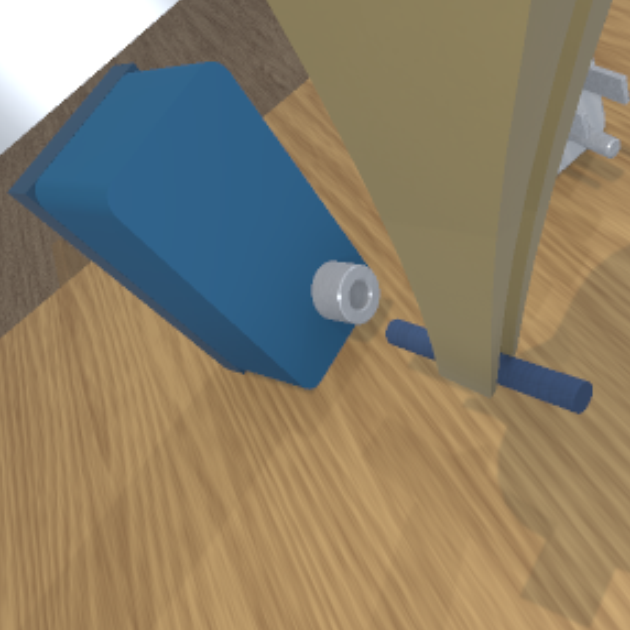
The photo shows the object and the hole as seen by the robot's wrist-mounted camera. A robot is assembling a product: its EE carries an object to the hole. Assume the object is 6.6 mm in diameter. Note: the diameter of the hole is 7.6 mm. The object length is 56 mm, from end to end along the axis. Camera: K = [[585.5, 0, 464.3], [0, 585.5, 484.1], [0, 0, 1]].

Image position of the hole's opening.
(360, 295)
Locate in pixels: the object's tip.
(395, 332)
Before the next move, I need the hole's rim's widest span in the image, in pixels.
29
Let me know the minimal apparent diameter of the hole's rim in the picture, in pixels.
20
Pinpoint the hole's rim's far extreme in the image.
(370, 297)
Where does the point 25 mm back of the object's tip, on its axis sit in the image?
(467, 357)
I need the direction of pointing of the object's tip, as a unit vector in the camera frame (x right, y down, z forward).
[-0.72, -0.38, 0.58]
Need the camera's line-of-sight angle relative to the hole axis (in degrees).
45
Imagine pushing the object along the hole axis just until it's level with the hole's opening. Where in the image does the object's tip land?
(344, 321)
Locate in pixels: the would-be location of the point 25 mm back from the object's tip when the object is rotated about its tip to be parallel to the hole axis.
(476, 348)
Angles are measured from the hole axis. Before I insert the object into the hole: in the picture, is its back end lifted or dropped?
Dropped
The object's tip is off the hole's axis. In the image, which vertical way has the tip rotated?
Up
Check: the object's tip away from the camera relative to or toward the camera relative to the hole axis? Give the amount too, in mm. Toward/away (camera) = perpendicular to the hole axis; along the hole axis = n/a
5.0 mm toward
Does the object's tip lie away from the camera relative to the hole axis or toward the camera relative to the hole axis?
toward
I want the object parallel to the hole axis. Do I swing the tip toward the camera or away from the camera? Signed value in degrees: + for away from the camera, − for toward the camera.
-6
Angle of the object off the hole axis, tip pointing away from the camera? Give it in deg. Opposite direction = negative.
6
